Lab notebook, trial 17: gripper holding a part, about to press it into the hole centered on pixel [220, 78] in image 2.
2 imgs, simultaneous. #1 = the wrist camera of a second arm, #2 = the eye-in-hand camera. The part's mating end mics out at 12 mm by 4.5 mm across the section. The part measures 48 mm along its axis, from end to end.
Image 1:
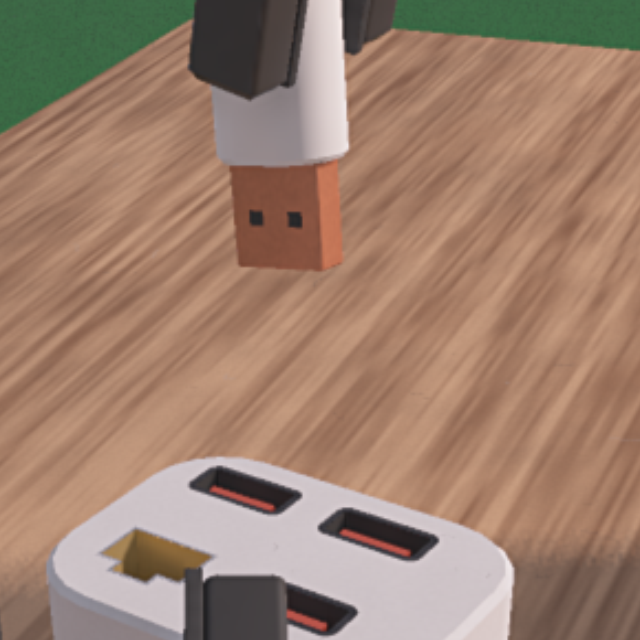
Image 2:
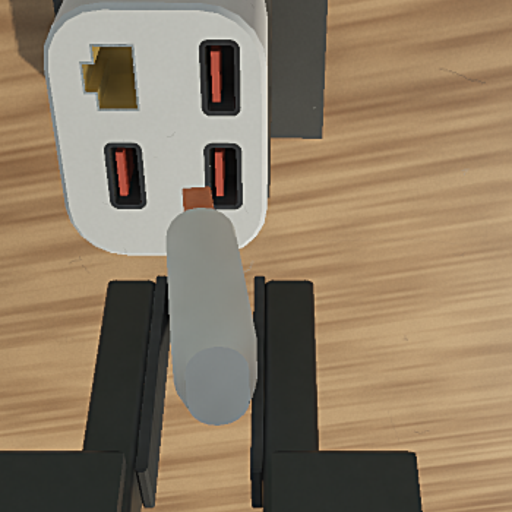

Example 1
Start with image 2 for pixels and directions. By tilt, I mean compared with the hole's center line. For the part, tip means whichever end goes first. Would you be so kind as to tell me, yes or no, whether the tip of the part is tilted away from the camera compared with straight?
Yes
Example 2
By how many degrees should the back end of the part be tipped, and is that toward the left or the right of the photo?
5°, toward the left.
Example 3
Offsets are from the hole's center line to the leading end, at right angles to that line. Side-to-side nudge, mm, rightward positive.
1.0 mm
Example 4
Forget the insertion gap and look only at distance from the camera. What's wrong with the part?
Too far from the camera.
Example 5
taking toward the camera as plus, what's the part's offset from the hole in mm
-9.1 mm
